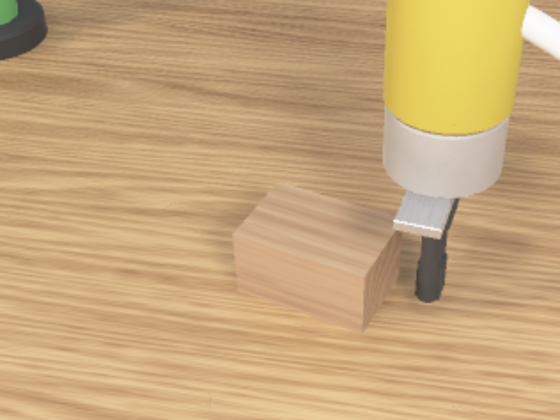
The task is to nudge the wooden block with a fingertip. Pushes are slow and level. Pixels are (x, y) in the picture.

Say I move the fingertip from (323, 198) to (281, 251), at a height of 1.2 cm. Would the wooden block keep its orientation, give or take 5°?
No.
